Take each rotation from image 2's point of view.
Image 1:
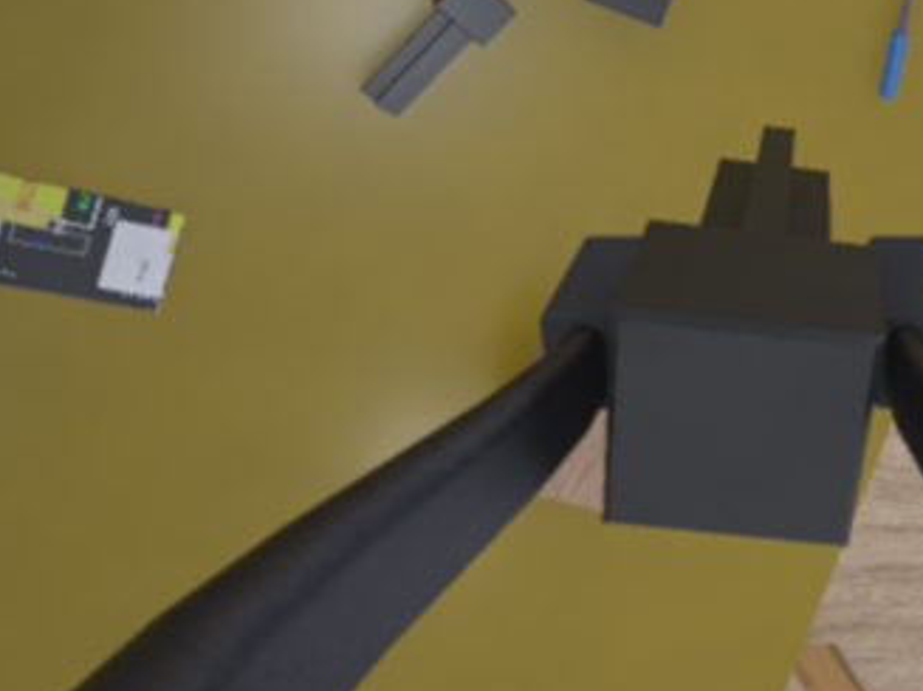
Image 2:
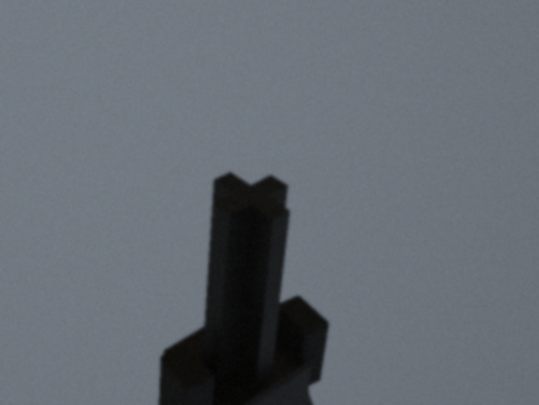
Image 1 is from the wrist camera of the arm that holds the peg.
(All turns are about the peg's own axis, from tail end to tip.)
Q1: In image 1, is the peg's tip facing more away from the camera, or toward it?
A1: Away
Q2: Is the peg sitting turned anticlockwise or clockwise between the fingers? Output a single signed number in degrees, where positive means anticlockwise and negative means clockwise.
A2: +8
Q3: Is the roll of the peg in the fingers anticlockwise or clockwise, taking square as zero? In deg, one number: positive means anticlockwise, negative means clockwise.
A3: +8
